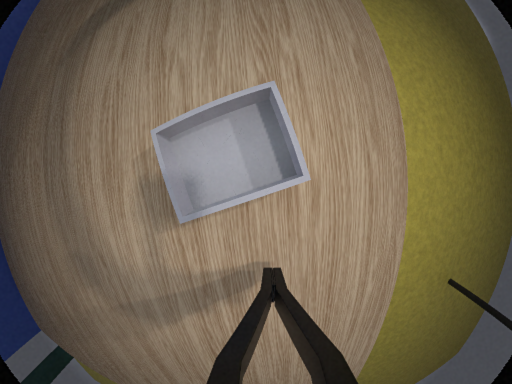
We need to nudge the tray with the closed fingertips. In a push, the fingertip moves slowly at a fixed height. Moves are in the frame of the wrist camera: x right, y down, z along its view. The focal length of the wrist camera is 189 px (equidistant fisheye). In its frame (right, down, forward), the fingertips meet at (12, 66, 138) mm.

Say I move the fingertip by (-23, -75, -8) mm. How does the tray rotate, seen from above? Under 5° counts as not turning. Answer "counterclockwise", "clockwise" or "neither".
neither

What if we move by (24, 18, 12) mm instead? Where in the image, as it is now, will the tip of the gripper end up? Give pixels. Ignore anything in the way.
(297, 286)

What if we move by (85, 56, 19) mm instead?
(347, 307)
